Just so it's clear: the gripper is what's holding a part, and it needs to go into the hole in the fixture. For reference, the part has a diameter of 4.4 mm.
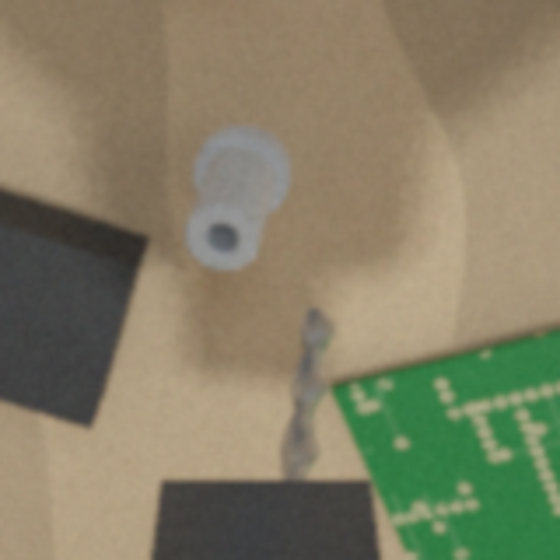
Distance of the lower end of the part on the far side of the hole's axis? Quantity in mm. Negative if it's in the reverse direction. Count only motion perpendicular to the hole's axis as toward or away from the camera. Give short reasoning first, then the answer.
Leading end at (320, 318), hole at (221, 239)
Gap along the axis ≈ 12.2 mm
Pushed straight in, it lands at (328, 265)
Its miss has a component of 0.3 px further from the camera
Scale that way ≈ 6.28 px/mm
Offset = 0.3 / 6.28 = 0.0 mm
Final answer: 0.0
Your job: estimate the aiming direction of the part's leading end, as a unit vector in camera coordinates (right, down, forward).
[0.13, -0.41, 0.90]
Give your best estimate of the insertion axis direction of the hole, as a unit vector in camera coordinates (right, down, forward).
[0.13, -0.41, 0.90]
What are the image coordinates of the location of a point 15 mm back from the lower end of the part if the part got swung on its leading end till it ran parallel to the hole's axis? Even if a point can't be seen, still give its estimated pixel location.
(308, 395)
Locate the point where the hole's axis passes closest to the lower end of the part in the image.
(205, 290)
